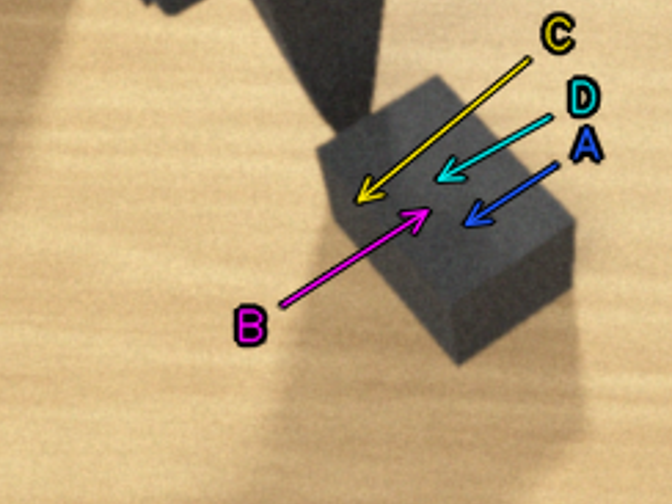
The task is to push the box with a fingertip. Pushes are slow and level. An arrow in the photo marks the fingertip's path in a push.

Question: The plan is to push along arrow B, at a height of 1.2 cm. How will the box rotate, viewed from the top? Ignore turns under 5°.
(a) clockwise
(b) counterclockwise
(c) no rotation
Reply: a
